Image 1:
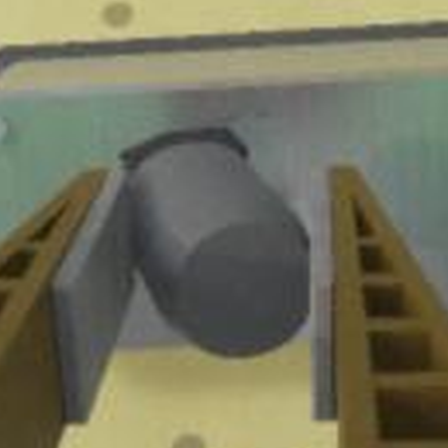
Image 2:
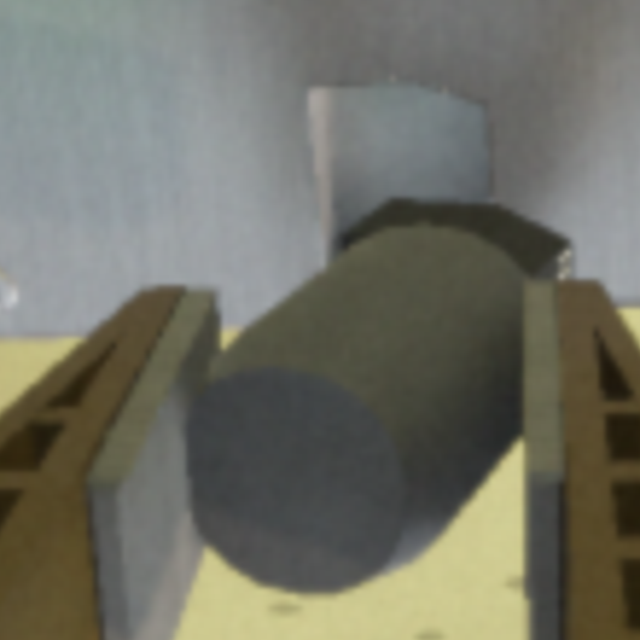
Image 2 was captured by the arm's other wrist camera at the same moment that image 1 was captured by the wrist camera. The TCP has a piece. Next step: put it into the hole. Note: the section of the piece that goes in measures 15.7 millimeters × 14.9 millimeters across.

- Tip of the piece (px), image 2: (483, 297)
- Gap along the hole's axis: 22.7 mm
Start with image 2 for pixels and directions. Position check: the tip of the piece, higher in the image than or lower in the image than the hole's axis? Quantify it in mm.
Lower, 4.5 mm
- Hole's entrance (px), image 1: (242, 169)
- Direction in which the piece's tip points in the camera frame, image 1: [-0.29, -0.32, 0.90]
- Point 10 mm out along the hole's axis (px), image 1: (238, 189)
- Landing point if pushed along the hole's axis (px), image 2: (488, 222)
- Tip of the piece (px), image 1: (176, 187)
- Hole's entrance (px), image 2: (402, 174)
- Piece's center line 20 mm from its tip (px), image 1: (208, 234)
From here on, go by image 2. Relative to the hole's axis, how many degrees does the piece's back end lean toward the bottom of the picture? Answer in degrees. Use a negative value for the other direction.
+1
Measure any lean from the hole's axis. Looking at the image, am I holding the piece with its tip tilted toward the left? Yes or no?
No
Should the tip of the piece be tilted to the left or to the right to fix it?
The tip should be tilted to the left.
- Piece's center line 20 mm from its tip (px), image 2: (396, 381)
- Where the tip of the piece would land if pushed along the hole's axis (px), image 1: (191, 141)
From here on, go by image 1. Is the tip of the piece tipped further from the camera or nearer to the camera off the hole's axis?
Further
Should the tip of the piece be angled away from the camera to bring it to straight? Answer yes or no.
no
